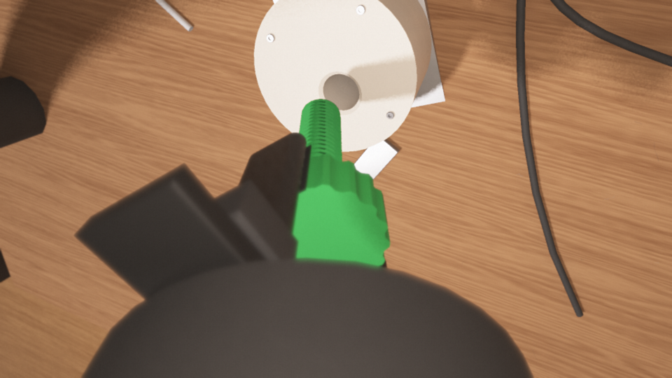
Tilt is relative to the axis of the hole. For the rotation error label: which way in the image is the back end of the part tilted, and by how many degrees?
Right, 19°

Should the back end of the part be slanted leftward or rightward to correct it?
It should be slanted leftward.
